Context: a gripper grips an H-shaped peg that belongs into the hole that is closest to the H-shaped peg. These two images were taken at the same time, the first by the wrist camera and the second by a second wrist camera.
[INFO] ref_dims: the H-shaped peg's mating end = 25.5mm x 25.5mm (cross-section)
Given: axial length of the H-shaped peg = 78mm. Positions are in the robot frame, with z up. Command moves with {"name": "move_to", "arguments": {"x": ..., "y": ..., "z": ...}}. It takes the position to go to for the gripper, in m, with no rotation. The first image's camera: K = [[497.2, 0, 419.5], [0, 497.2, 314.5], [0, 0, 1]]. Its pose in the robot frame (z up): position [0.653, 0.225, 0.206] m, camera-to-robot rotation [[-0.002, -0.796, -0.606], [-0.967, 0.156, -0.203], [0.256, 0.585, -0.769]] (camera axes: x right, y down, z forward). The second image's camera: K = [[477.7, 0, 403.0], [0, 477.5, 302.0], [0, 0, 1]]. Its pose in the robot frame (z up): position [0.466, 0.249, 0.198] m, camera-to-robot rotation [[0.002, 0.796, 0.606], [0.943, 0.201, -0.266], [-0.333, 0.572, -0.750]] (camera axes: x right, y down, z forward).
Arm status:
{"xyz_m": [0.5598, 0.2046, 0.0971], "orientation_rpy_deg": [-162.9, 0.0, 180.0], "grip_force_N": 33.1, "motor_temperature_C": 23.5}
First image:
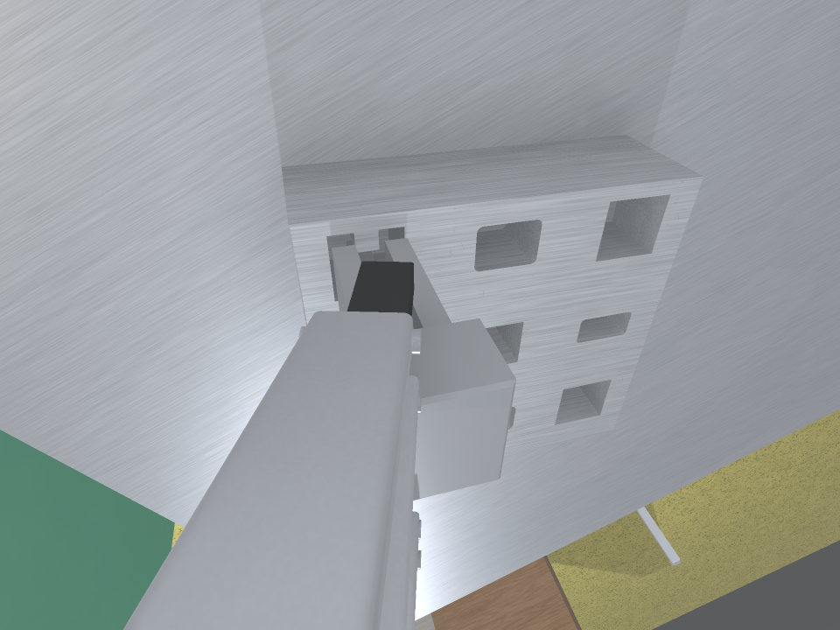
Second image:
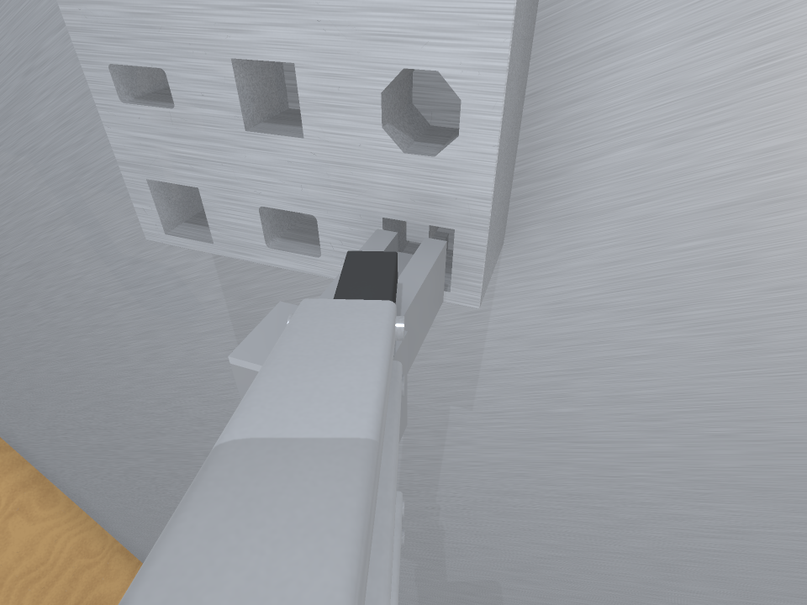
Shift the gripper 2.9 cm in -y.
{"name": "move_to", "arguments": {"x": 0.5598, "y": 0.1756, "z": 0.0971}}
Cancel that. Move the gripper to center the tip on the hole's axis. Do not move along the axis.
{"name": "move_to", "arguments": {"x": 0.5596, "y": 0.2046, "z": 0.0971}}
